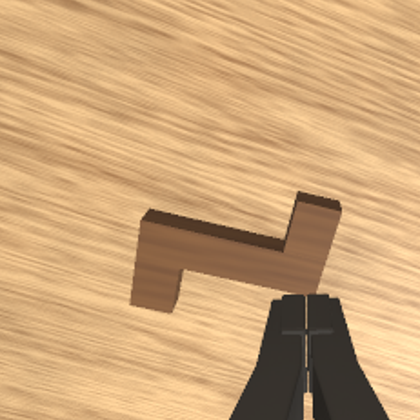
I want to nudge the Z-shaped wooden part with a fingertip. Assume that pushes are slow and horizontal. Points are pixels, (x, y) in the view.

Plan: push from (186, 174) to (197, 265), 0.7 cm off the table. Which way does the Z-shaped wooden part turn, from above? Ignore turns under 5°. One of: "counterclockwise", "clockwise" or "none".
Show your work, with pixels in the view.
In the view, it goes mostly down.
The center of mass is at (233, 253).
The push's line passes left of the center of mass.
Pushing down, left of the center of mass, turns it counterclockwise.
Answer: counterclockwise
